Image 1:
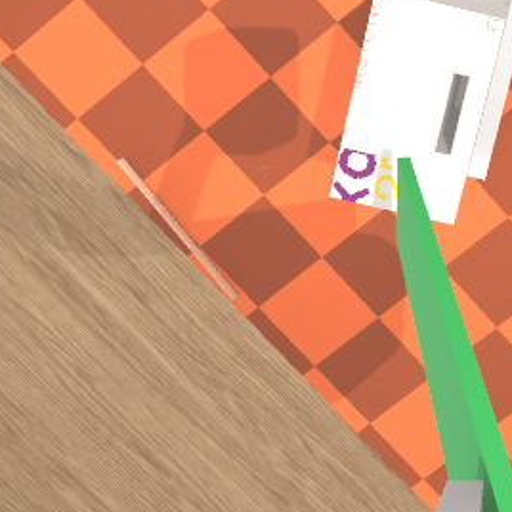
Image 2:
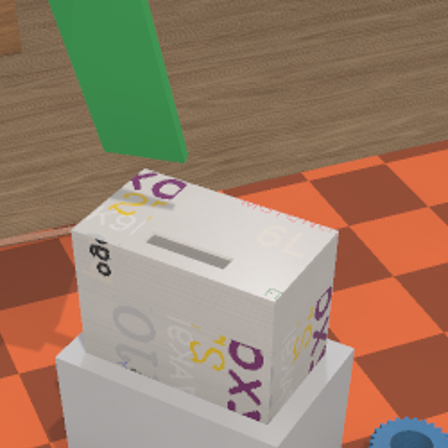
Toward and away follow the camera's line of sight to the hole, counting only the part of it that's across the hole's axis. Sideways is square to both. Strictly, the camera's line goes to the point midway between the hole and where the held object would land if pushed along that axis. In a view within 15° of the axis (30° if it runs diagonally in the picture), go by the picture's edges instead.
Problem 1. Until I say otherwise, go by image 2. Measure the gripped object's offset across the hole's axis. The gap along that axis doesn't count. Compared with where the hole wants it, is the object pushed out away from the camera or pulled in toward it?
Pushed out
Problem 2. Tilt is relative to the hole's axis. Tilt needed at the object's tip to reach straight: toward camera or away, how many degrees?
Toward, 19°
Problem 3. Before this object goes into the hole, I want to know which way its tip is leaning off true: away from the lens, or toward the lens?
Away from the lens
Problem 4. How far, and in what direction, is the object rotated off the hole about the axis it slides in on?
11 degrees counterclockwise
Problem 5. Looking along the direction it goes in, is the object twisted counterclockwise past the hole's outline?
Yes.
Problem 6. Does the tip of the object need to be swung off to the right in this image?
No.
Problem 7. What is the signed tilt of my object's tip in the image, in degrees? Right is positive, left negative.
10°
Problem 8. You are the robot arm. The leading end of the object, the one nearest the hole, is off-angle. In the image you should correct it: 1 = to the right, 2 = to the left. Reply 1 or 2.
2
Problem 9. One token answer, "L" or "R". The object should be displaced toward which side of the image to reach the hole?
R
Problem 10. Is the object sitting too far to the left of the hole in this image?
Yes
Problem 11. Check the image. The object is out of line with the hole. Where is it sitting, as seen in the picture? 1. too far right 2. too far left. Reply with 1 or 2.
2
